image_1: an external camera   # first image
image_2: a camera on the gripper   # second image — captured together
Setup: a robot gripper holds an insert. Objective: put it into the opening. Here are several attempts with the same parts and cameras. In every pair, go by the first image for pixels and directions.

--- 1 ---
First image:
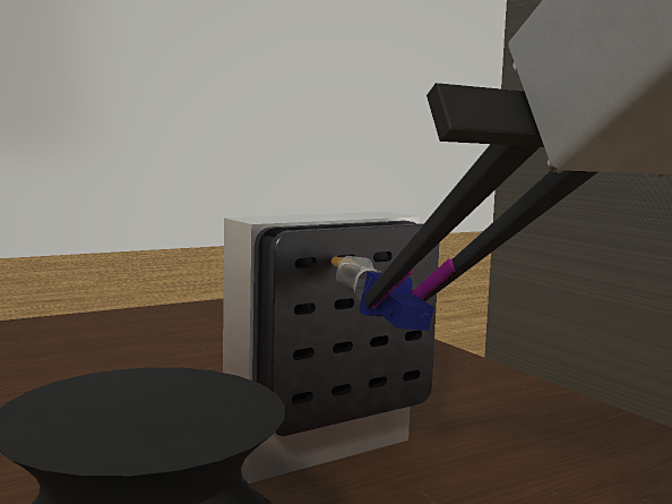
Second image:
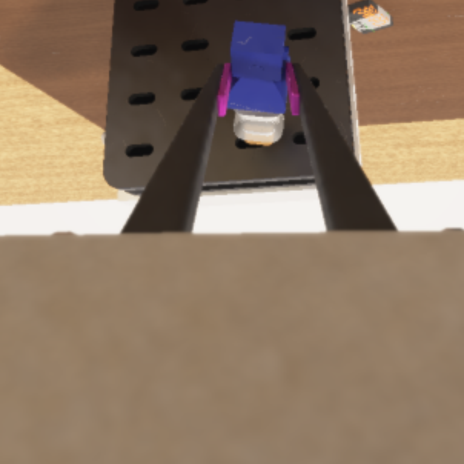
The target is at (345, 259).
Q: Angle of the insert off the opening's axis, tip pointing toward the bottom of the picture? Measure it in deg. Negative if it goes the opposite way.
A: -11

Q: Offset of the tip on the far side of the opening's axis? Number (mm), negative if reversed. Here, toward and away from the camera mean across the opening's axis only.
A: -4

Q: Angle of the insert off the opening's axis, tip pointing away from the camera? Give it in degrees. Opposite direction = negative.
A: 9

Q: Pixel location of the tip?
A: (341, 261)

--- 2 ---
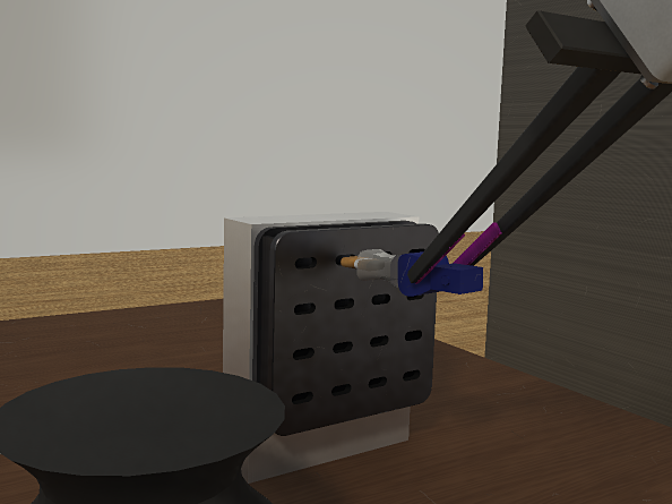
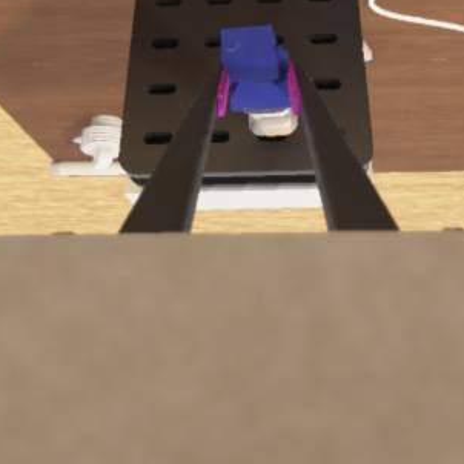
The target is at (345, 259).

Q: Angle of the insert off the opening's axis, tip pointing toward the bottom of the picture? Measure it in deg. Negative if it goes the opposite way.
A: 4

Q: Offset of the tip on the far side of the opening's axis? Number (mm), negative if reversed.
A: -2

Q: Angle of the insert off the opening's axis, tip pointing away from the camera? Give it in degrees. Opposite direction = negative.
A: -5

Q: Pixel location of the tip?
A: (349, 261)

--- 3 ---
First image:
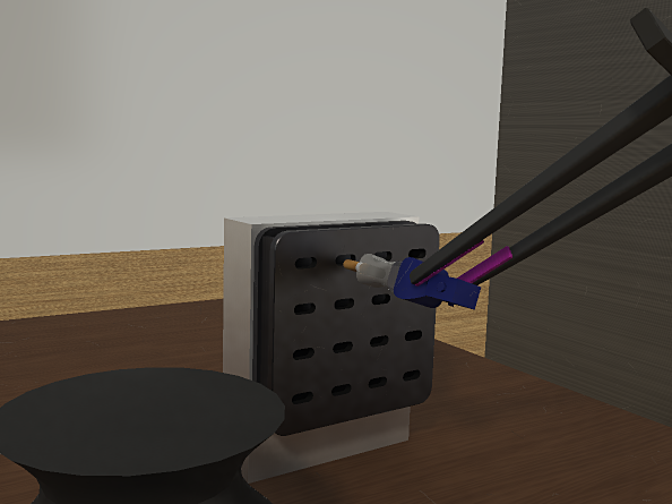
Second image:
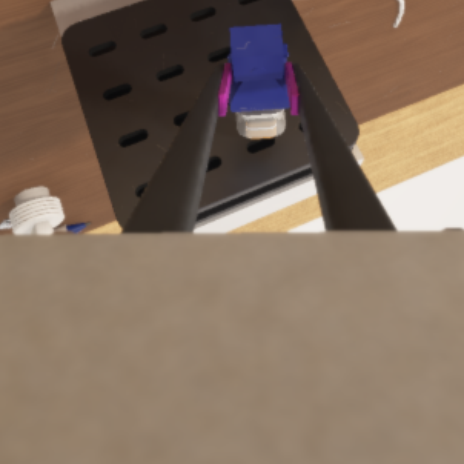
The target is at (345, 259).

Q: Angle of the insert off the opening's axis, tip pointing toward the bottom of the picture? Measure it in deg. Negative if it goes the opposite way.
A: 1

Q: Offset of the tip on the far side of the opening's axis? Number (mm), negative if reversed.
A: 0

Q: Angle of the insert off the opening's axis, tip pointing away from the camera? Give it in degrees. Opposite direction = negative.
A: -2

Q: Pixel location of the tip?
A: (352, 265)

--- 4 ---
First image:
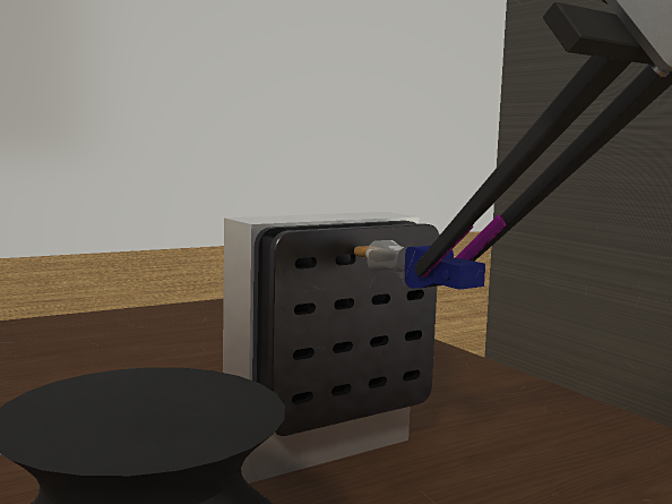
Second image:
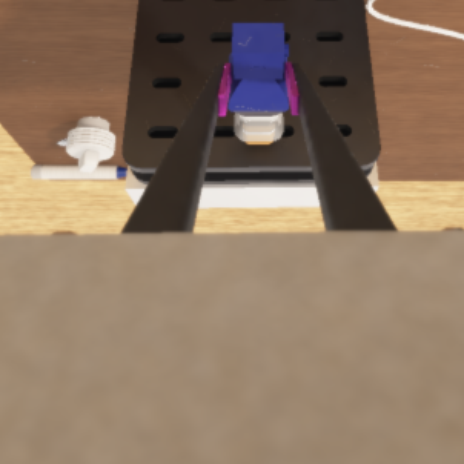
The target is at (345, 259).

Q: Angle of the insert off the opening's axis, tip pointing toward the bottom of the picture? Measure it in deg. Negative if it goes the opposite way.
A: 0

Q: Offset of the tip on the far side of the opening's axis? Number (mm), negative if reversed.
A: 6

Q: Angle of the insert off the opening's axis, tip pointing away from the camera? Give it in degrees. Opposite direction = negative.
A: 0

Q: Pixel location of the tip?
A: (363, 250)

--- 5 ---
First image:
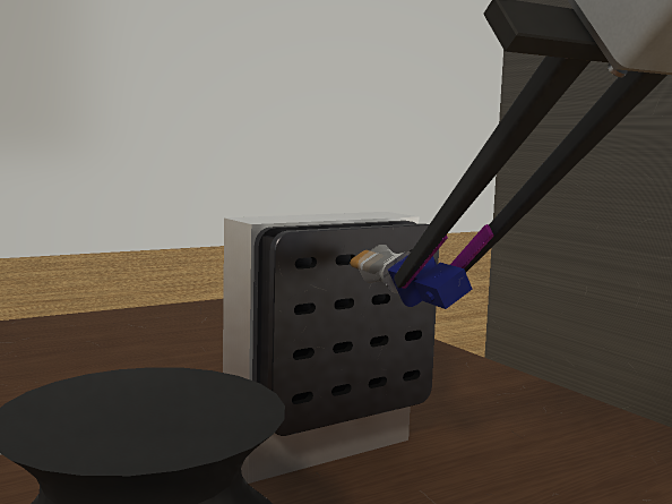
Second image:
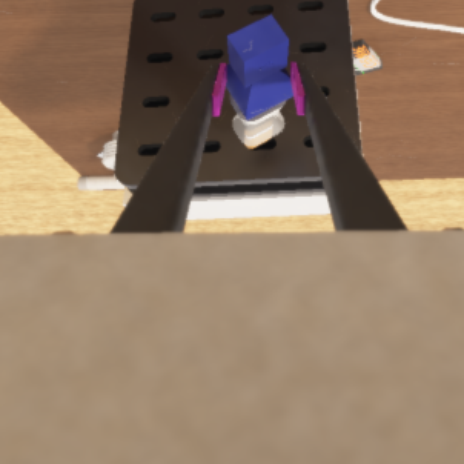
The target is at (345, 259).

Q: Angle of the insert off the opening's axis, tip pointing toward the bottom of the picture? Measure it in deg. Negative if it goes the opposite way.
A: -2

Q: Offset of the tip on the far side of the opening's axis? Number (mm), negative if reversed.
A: -1

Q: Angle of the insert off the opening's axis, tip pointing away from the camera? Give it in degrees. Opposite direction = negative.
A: 7

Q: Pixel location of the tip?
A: (359, 258)
